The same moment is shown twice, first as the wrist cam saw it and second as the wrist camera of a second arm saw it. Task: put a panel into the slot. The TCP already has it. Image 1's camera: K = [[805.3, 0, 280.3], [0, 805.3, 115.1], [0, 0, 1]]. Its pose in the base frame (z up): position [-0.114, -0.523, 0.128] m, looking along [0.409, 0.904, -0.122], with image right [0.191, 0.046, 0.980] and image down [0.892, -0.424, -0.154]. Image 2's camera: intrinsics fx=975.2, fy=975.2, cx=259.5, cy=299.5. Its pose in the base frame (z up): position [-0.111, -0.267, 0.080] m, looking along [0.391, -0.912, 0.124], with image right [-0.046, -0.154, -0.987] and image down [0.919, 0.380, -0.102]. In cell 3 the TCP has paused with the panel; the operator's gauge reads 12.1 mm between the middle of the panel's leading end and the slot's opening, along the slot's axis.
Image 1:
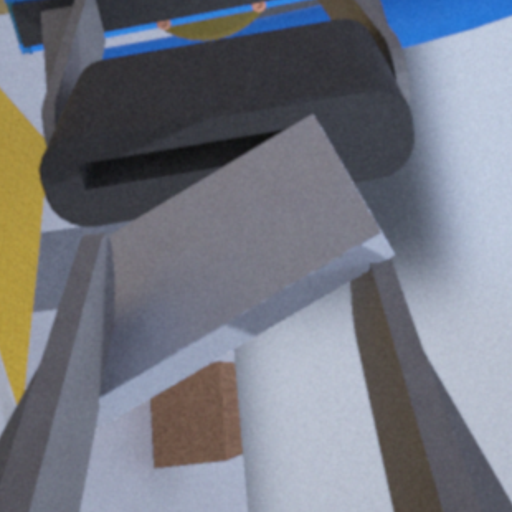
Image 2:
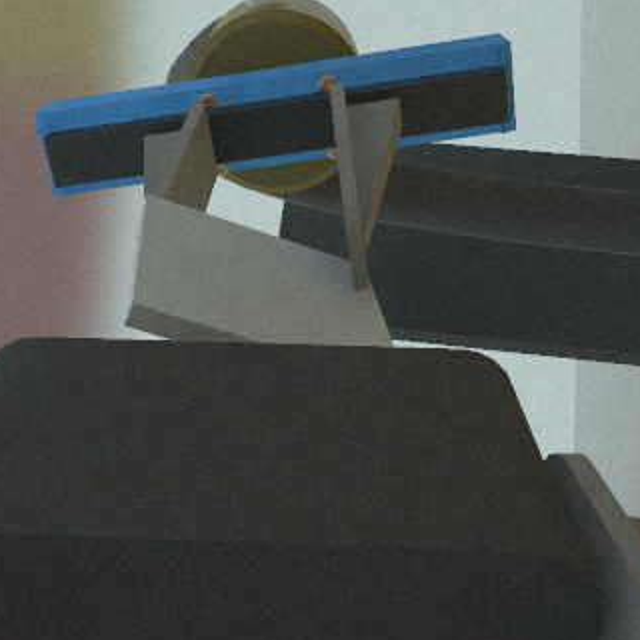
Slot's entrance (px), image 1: (199, 157)
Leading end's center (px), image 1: (211, 186)
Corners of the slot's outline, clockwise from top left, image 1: (78, 164), (315, 124), (319, 150), (85, 189)
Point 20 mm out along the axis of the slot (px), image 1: (195, 210)
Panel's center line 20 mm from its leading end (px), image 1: (220, 238)
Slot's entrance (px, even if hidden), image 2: (285, 396)
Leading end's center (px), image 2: (270, 358)
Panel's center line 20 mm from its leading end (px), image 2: (262, 298)
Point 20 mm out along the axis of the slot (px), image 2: (287, 335)
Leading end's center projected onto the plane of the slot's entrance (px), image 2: (266, 396)
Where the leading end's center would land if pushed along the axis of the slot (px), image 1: (212, 155)

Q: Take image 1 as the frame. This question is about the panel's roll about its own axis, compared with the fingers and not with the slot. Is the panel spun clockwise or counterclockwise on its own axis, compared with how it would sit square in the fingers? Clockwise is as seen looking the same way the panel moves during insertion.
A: Counterclockwise

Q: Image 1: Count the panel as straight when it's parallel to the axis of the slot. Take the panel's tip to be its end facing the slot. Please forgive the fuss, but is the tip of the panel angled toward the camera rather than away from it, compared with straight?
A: No

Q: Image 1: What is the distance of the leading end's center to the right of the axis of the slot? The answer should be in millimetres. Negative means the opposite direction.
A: 3

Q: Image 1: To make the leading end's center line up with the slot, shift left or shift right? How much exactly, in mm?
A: 3 mm left

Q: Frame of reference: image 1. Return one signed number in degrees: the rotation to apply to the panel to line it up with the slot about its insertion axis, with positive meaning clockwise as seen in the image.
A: 20

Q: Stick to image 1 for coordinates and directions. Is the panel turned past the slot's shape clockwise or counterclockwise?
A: counterclockwise

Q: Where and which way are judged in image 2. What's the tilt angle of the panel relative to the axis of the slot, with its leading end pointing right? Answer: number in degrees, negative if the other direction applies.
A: 6

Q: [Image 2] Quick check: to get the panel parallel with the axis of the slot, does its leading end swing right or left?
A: Left
